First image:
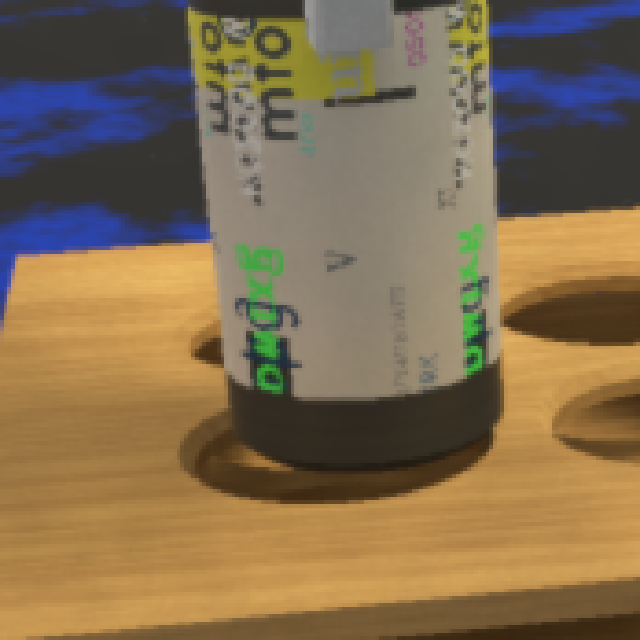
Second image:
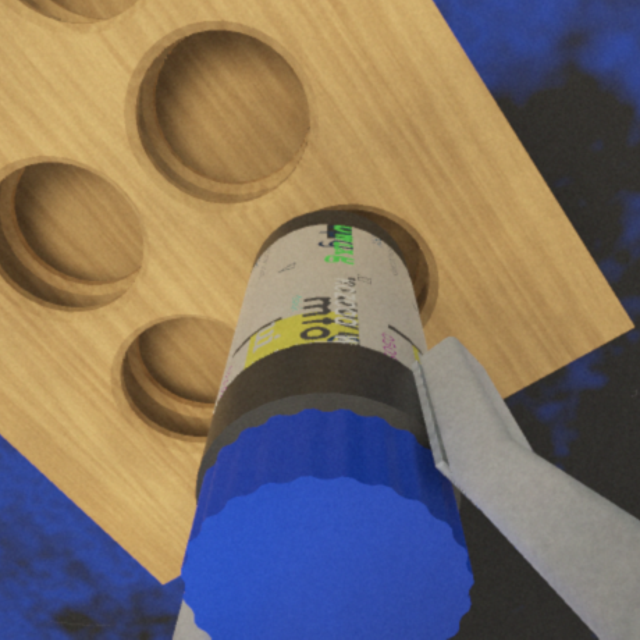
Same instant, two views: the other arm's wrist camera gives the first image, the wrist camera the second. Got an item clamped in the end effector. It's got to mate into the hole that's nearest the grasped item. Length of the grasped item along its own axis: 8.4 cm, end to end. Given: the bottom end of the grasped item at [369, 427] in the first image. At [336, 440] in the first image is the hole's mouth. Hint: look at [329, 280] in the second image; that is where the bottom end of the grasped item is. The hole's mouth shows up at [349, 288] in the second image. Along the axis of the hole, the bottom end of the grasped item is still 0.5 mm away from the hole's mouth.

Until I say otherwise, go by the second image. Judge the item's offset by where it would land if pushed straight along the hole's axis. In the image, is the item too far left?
Yes
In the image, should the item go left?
No
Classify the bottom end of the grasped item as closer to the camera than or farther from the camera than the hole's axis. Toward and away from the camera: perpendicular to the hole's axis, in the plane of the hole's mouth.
Closer
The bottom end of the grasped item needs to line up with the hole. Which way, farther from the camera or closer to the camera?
Farther
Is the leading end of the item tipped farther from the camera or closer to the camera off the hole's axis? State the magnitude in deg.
Closer, 0.9 degrees
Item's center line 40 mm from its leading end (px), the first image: [347, 137]
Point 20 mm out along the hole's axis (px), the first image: [326, 299]
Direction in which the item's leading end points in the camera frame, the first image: [0.05, 0.91, 0.41]
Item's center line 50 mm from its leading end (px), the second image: [328, 411]
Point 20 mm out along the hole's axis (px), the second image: [352, 329]
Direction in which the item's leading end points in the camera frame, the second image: [0.04, -0.39, 0.92]
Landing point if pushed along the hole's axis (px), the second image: [329, 279]
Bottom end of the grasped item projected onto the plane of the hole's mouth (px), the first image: [369, 430]
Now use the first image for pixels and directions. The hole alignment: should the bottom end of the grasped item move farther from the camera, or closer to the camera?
Closer
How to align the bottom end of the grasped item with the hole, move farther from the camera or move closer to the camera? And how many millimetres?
Closer, 2.8 mm
